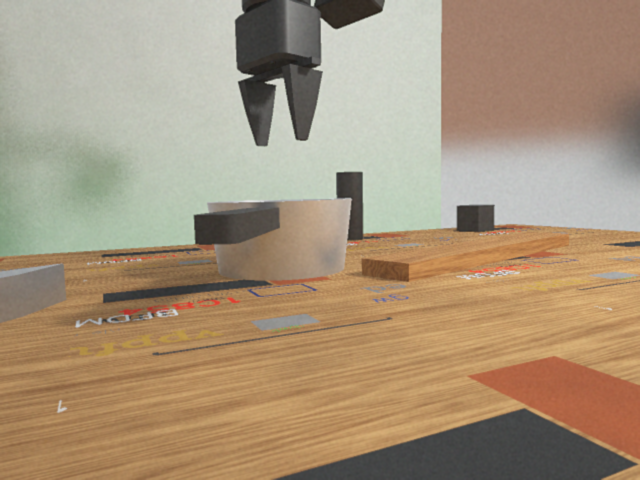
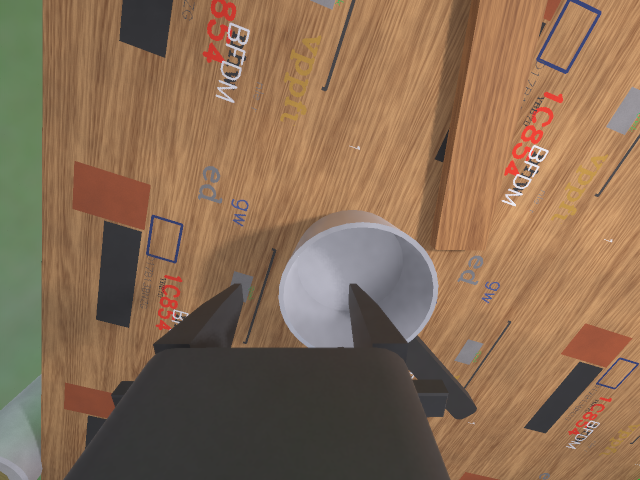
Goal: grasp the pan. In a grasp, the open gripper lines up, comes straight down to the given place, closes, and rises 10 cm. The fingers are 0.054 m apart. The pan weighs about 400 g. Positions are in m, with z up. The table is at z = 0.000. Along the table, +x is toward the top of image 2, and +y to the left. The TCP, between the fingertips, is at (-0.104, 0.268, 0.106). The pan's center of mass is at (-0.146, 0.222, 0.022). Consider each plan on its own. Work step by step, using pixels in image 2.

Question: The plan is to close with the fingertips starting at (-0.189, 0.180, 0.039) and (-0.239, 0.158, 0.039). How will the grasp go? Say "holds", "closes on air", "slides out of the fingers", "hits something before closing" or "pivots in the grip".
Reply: Open fingertips: (409, 337) and (427, 382)
Their height above the table: 0.039 m
Way in: a finger hits the pan at (437, 394).
Answer: hits something before closing

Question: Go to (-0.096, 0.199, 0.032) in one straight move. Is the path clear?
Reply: Path of the gripper's tip: (295, 292) to (394, 229)
Height above the table: 0.106 m to 0.032 m
After 0.070 m, a finger hits the pan at (412, 244).
Answer: No
